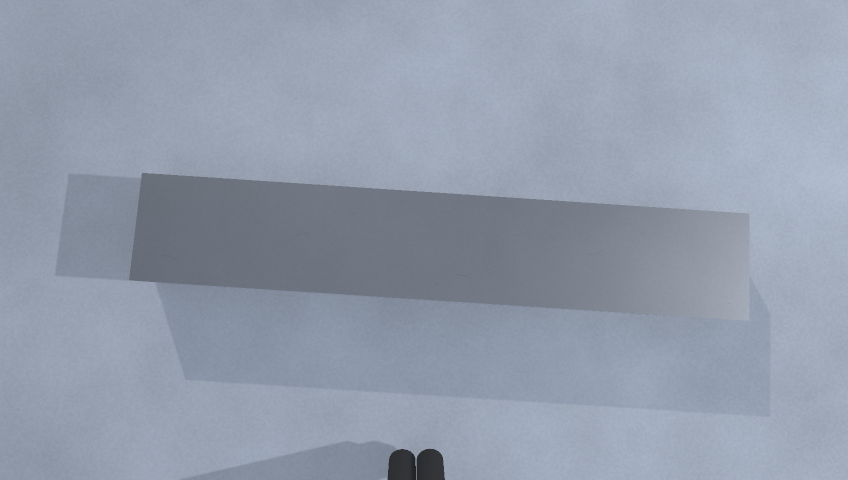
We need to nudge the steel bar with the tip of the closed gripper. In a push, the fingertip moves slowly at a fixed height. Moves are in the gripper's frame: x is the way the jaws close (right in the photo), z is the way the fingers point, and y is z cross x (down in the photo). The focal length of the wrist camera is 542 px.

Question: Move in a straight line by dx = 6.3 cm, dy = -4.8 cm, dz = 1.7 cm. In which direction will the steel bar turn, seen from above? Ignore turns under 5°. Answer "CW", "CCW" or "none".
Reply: CCW
